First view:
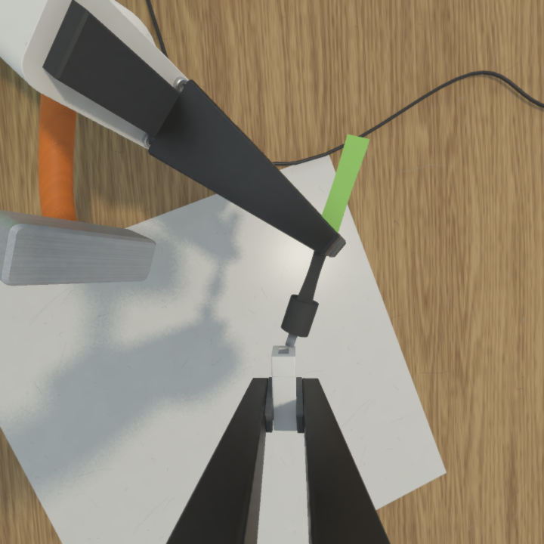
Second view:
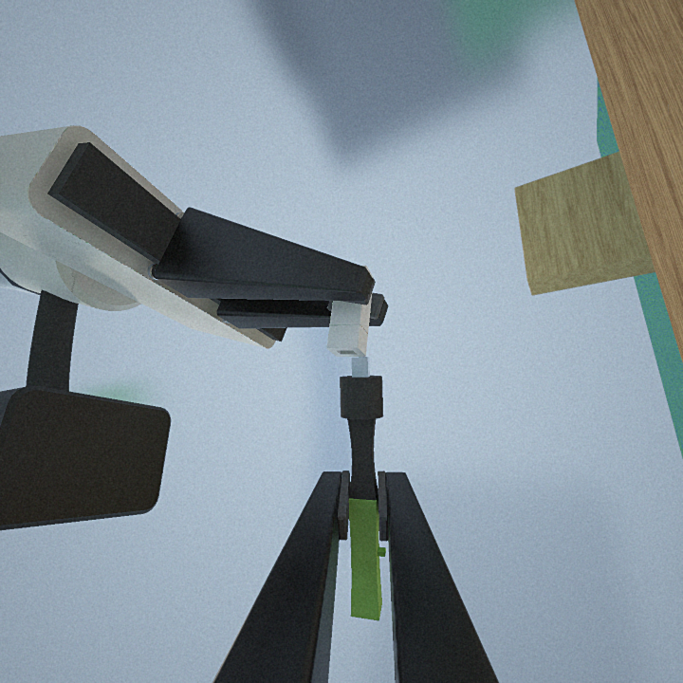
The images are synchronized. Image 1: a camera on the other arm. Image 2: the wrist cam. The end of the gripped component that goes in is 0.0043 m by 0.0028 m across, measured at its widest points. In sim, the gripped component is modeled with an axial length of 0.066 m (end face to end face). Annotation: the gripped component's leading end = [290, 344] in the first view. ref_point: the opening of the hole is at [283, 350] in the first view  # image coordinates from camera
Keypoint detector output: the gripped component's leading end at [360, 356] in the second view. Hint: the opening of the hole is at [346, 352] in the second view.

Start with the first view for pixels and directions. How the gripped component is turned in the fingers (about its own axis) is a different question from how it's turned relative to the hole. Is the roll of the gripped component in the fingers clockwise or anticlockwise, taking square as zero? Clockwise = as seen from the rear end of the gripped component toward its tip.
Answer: anticlockwise
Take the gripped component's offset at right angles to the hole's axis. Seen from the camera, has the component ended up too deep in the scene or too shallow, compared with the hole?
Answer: Too deep
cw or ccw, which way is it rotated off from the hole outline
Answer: cw
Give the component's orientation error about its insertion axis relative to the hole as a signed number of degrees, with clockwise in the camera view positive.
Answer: 9°
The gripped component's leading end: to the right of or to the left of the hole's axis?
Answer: right
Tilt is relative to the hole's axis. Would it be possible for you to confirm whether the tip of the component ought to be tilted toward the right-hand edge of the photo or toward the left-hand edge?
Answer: It ought to be tilted toward the right-hand edge.
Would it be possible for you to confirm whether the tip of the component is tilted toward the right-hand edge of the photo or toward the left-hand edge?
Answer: It is tilted toward the left-hand edge.
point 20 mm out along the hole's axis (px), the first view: [281, 287]
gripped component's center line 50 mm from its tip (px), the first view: [340, 193]
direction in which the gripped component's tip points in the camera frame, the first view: [-0.30, 0.95, 0.12]
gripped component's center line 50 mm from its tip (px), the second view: [365, 548]
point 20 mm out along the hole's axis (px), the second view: [337, 429]
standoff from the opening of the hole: 1 mm
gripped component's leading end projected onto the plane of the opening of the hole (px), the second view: [360, 354]
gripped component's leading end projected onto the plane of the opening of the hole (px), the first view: [290, 346]
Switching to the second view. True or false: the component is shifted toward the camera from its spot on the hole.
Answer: False
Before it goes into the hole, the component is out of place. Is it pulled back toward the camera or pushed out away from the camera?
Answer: Pushed out
